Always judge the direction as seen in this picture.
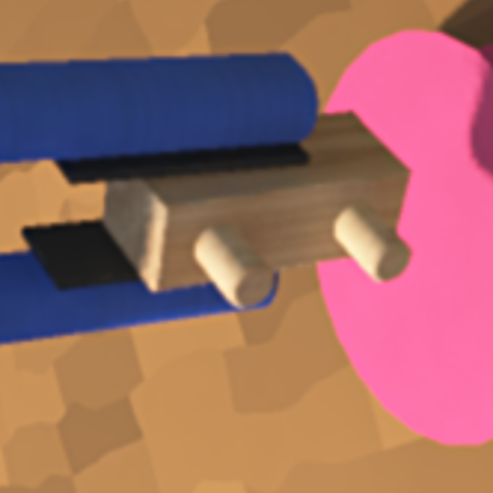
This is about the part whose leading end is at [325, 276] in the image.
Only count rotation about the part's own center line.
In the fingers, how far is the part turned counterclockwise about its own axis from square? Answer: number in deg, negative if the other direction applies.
2
